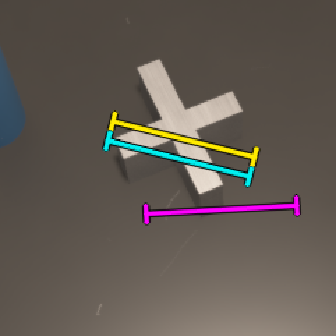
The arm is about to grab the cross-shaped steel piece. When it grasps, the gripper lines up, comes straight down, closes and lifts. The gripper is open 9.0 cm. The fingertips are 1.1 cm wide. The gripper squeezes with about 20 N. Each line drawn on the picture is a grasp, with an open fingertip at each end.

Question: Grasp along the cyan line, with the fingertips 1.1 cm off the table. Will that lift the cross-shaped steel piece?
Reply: Yes.
